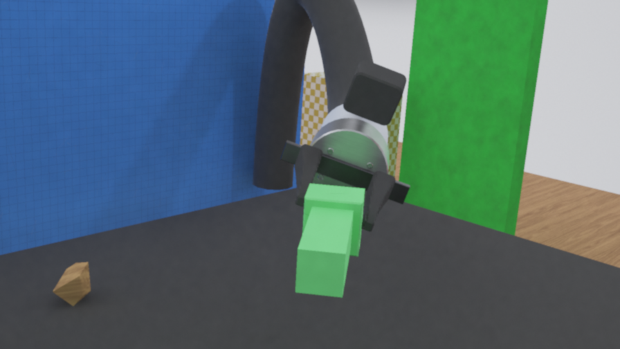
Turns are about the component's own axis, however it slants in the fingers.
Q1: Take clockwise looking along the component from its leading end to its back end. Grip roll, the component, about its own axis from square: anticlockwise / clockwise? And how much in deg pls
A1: Anticlockwise, 16°
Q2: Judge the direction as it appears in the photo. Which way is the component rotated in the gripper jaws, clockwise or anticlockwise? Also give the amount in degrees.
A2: Anticlockwise, 16°
